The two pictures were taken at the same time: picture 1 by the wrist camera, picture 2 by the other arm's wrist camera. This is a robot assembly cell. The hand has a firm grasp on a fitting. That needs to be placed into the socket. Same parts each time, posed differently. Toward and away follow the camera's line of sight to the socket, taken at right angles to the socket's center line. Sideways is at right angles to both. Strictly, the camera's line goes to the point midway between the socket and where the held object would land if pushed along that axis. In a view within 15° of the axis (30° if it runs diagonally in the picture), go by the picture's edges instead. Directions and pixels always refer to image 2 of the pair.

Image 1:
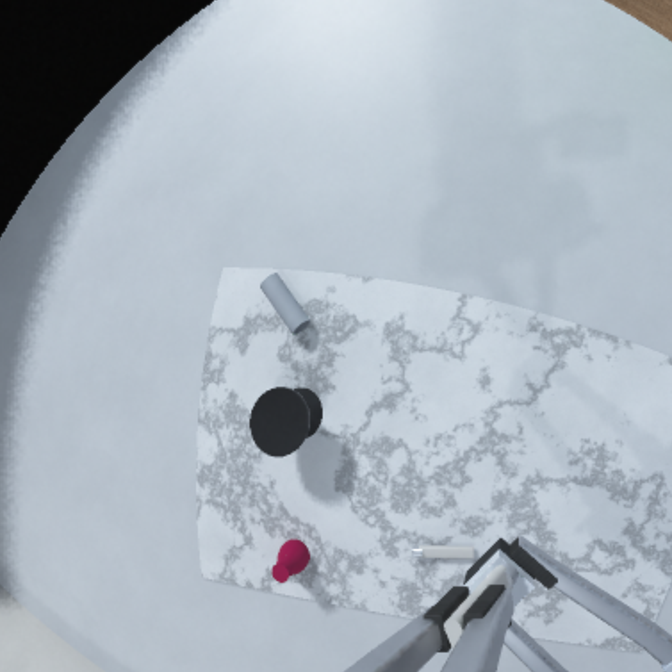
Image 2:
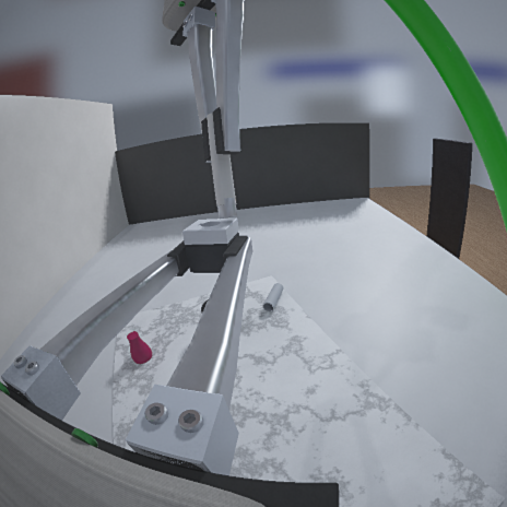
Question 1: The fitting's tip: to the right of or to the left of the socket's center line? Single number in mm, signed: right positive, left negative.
9.9

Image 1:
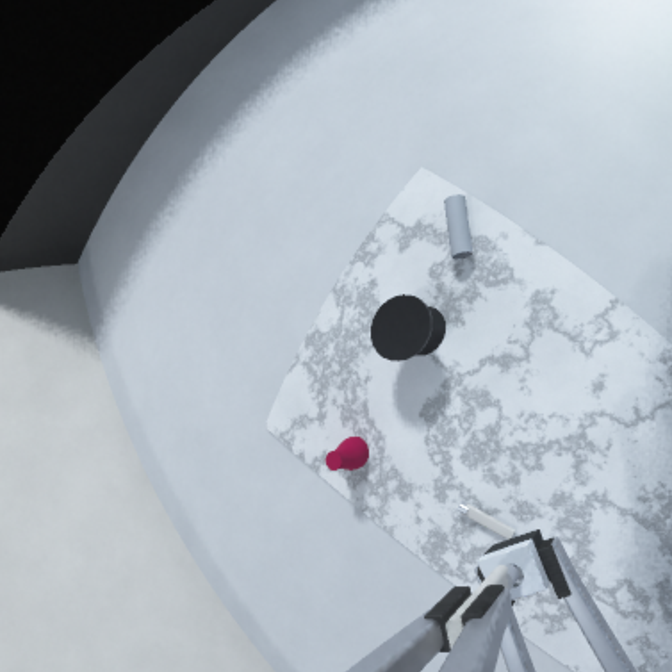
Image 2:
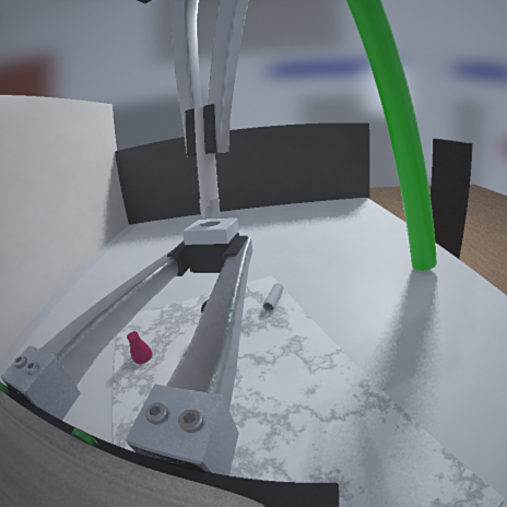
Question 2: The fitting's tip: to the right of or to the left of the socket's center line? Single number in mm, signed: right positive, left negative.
1.1
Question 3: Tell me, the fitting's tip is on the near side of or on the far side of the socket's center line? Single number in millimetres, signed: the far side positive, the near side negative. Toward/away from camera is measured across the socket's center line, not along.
1.9

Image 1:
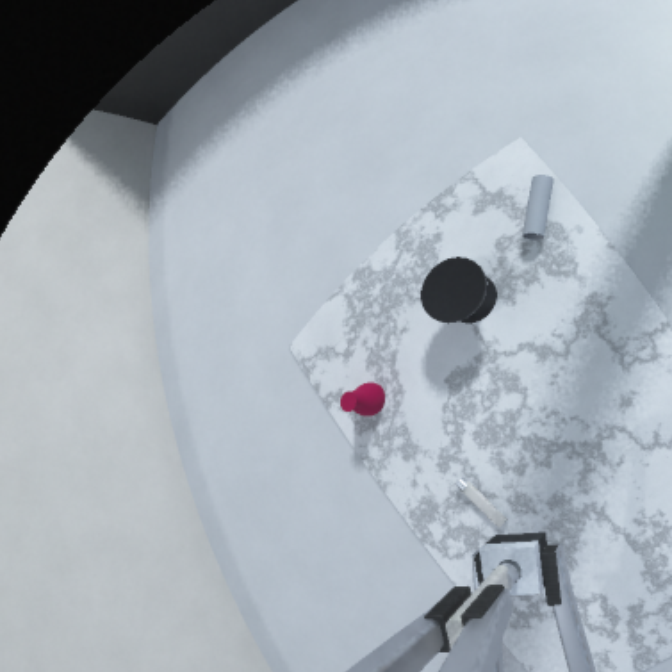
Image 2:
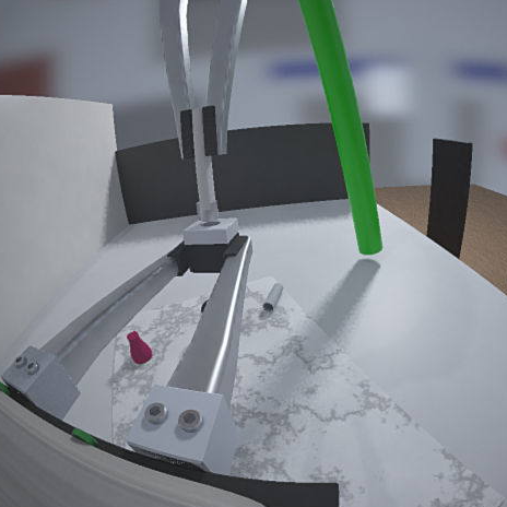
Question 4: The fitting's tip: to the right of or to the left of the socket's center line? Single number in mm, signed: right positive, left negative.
0.0
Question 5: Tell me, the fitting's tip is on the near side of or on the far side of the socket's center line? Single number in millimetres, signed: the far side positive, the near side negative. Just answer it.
0.0

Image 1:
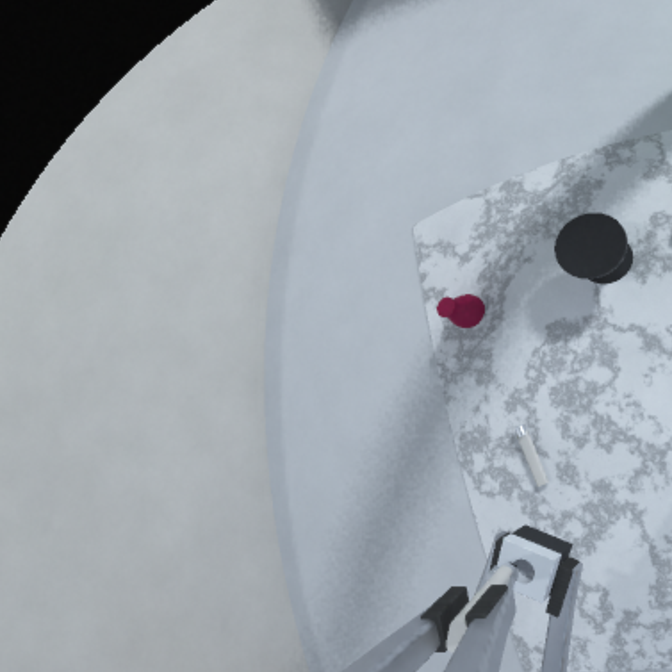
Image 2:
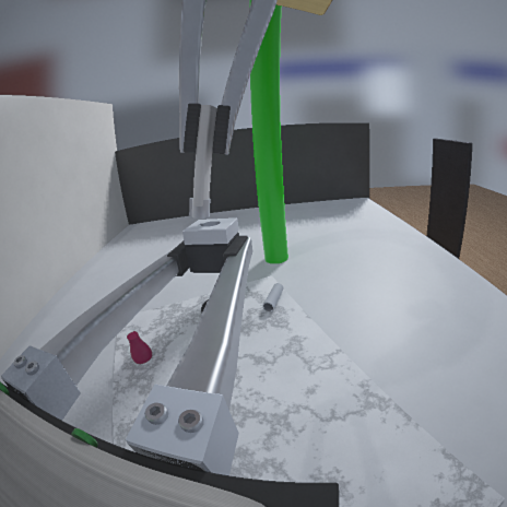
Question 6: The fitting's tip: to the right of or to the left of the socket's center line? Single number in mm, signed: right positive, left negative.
-4.7

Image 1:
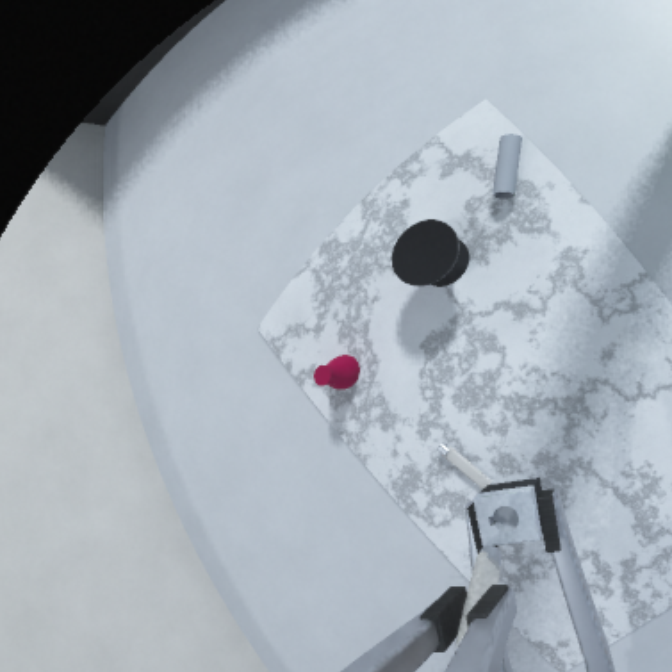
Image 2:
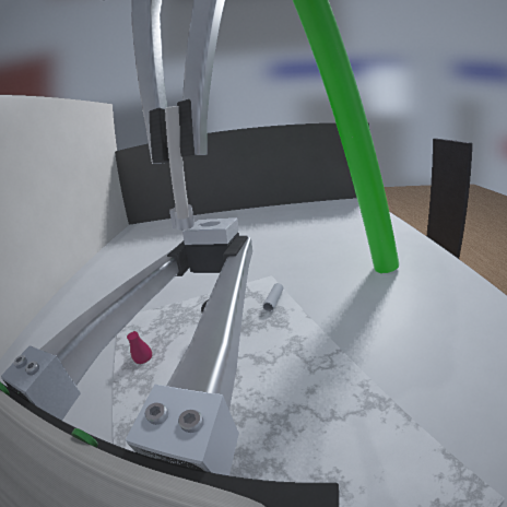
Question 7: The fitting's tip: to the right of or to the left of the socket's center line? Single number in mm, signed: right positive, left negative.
-13.1
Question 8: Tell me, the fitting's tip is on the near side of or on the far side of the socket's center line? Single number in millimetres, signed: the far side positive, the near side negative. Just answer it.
-8.2
